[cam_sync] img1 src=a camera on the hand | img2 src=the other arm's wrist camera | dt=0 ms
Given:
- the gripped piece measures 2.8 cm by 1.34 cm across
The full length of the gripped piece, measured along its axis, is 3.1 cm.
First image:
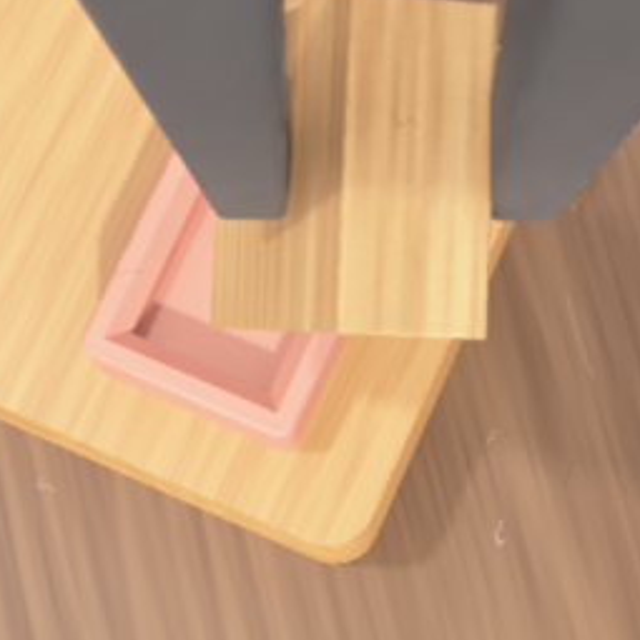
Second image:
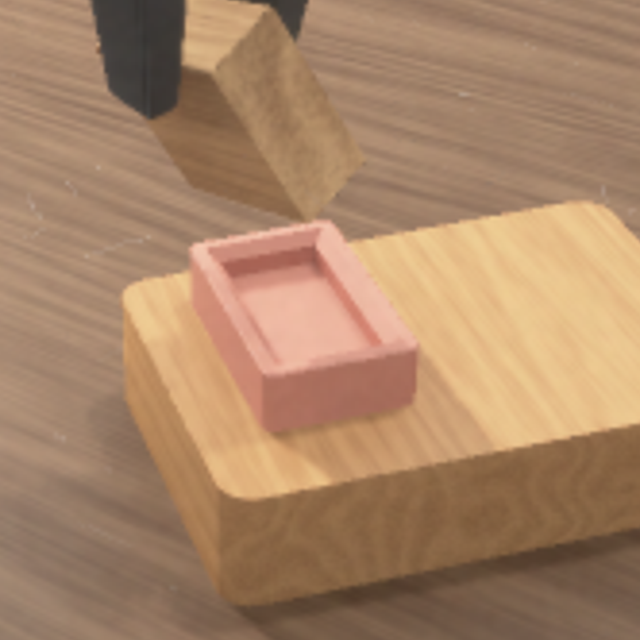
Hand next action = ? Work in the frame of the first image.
Tilt the gripped piece's back end 21° left and 20° farther from the camera, pivoting on its lower end. Roll it 24° clockwise, as seen from its back end. Move the gripped piece 3.4 mm left and 2.8 mm farther from the camera. Then guide it straight in.
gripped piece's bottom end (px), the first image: (280, 187)
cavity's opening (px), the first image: (257, 231)
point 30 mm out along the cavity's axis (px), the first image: (231, 145)
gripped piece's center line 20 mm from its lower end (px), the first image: (365, 174)
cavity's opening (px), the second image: (300, 292)
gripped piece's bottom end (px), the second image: (276, 175)
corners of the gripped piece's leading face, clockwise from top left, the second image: (246, 129), (366, 161), (309, 226), (192, 189)
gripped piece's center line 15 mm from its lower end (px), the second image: (231, 106)
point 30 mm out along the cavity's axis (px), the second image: (305, 126)
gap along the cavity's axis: 22.4 mm
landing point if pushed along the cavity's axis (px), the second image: (273, 297)
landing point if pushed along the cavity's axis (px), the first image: (293, 247)
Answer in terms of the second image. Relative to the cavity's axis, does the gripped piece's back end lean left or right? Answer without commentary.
left
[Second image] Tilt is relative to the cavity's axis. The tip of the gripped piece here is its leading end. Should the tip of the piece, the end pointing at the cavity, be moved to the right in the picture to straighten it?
No
